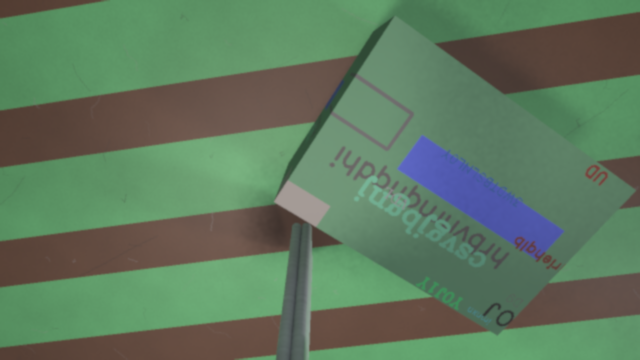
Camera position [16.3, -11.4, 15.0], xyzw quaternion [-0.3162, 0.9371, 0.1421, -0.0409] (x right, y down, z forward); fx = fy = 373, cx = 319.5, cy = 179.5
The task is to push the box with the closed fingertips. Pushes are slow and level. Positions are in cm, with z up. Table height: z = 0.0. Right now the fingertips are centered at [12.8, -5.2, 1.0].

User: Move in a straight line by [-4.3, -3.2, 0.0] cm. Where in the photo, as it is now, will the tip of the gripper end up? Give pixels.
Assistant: [433, 246]

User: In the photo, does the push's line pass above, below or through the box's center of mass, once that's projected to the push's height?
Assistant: Below it

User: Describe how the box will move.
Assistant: It slides, and turns counterclockwise by about 20° (seen from above).
